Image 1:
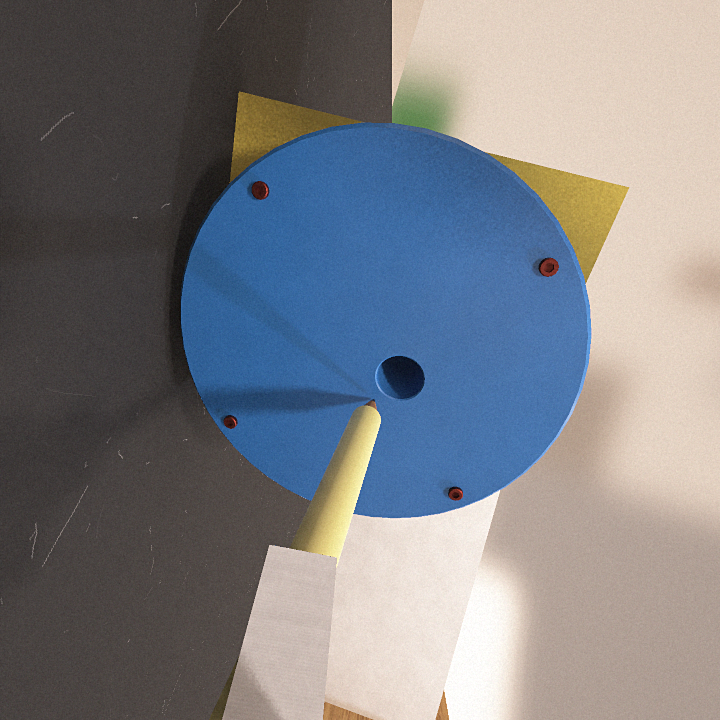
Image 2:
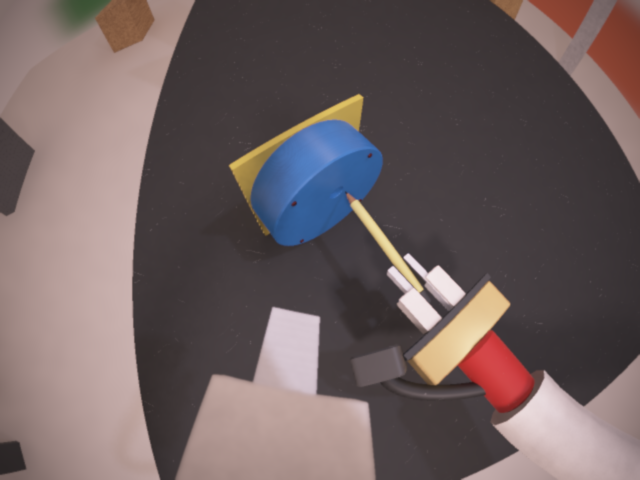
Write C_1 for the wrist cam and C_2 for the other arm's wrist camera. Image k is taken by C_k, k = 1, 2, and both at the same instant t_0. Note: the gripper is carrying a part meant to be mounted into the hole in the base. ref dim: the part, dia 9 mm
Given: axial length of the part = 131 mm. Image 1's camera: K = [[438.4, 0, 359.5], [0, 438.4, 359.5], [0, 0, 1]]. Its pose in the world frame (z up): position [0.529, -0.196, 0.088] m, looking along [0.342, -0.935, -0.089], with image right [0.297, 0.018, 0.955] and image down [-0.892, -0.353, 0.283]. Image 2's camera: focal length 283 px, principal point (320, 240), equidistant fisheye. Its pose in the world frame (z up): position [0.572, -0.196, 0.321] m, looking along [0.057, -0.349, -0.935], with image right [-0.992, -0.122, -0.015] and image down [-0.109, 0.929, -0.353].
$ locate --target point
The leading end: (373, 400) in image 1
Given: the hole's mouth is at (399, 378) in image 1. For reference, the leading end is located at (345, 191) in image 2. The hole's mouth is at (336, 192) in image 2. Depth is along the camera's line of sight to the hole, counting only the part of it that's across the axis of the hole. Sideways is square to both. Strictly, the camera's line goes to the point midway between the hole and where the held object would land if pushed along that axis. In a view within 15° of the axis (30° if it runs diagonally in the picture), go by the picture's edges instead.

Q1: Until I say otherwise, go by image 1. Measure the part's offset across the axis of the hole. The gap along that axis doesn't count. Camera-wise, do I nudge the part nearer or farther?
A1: nearer
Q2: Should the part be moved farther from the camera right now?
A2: No
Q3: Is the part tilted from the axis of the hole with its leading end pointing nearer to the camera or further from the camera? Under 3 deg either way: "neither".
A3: Further
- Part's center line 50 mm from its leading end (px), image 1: (341, 483)
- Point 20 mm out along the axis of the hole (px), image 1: (391, 406)
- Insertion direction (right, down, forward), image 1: [0.19, -0.36, 0.91]
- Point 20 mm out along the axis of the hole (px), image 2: (350, 207)
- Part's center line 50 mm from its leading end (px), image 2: (375, 231)
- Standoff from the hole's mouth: 1.2 mm
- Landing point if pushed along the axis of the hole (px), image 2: (344, 190)
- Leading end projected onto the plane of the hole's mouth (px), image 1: (374, 398)
